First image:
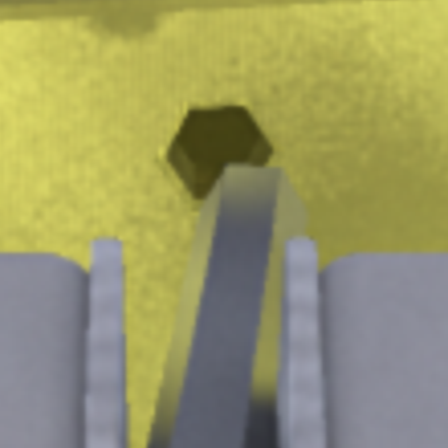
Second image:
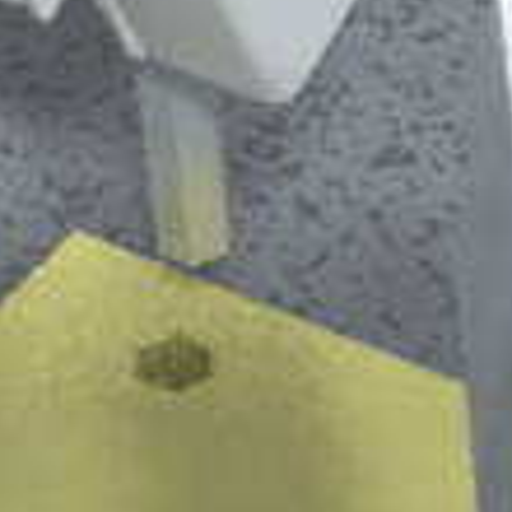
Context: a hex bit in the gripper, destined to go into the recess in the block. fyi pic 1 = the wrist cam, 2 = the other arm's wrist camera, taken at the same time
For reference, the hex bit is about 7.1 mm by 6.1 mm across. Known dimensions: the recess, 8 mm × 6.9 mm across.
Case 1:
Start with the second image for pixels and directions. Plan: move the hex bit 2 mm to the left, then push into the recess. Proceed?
Not yet. Swing the hex bit's back end 5° to the right and 3° nearer to the camera, pivoting on its tip. Twist it 3° anticlockwise, as seen from its back end. Then make that move, and push it straight in.
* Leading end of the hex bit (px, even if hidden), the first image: (254, 208)
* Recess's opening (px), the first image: (219, 156)
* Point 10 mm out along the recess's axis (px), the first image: (222, 203)
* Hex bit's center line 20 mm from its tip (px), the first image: (234, 328)
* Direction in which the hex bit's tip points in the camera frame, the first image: [0.09, -0.43, 0.90]
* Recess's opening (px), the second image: (174, 358)
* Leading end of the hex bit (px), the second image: (195, 245)
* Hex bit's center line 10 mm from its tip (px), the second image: (185, 153)
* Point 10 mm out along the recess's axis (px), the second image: (171, 276)
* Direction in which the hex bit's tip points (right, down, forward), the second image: [0.10, 0.82, 0.56]
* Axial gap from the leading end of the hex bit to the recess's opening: 14 mm
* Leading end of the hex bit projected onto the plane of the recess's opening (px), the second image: (198, 360)
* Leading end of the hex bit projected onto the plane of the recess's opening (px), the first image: (247, 142)
